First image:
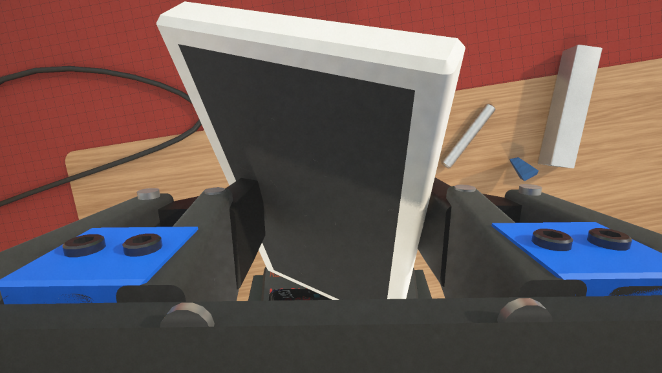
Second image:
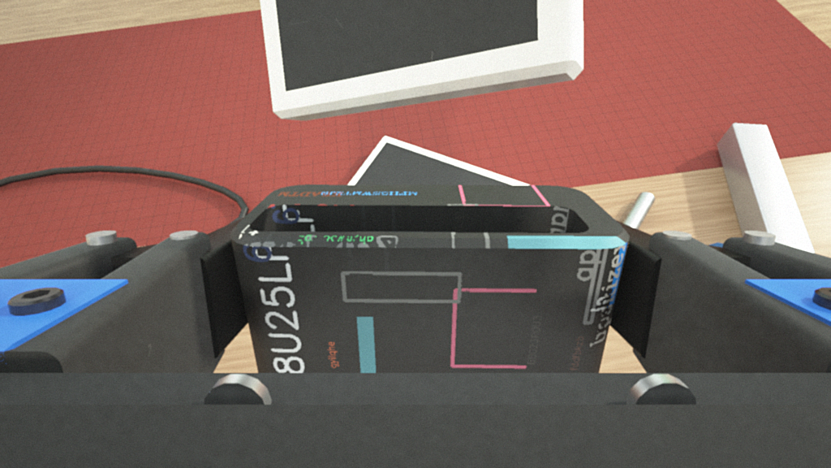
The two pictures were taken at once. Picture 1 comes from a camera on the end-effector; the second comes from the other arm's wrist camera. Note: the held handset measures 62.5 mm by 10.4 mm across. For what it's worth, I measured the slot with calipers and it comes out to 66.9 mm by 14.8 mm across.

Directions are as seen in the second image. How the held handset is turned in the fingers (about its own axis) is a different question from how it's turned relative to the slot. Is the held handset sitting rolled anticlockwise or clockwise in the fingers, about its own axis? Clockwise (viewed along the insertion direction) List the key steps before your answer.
Across its tip, its midline runs from (293, 119) to (570, 76)
Square in the fingers, that would run from (255, 113) to (563, 90)
So it's rolled about 27° clockwise
=> clockwise
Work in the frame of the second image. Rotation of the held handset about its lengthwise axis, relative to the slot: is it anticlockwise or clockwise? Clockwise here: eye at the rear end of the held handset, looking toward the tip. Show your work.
Across its tip, its midline runs from (293, 119) to (570, 76)
Matched to the slot, that would run from (255, 113) to (563, 90)
So it's rolled about 27° clockwise
=> clockwise
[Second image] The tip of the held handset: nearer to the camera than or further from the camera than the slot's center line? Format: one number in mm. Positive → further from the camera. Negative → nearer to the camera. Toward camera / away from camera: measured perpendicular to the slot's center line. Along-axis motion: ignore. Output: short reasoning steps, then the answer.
Tip at (407, 102), slot at (418, 217)
Gap along the axis ≈ 22.5 mm
Pushed straight in, it lands at (408, 211)
Its miss has a component of 6.6 px further from the camera
Scale that way ≈ 1.73 px/mm
Offset = 6.6 / 1.73 = 3.8 mm
=> 3.8
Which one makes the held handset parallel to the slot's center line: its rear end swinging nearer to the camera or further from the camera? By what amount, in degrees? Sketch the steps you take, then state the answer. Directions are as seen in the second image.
If it were straight, the held handset would be seen about 84° from end-on
It's seen about 98° from end-on
Its rear end leans 98 - 84 = 14° further from the camera, so its tip points nearer to the camera
=> 14° nearer
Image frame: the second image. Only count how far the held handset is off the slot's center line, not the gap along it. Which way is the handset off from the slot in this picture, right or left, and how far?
Left, 2.0 mm
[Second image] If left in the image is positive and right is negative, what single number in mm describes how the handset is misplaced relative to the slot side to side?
+2.0 mm
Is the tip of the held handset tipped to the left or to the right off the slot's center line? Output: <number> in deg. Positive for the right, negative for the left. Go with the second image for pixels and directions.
4
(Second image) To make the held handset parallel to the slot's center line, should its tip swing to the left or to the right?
left
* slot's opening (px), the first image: (336, 303)
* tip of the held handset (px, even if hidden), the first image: (331, 287)
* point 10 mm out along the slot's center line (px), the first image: (336, 300)
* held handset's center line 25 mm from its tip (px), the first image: (327, 259)
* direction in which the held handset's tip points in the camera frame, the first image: [0.07, 0.66, 0.75]
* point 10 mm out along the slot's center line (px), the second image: (418, 170)
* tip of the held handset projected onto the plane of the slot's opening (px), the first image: (331, 295)
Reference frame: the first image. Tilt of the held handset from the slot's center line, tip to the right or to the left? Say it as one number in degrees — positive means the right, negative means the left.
4
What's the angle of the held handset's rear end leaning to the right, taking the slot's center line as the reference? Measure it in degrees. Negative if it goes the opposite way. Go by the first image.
-4
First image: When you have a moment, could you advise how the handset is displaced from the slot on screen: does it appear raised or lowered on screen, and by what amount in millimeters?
Raised, 3.7 mm
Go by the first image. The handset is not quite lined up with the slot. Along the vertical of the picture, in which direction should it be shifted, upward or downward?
Downward
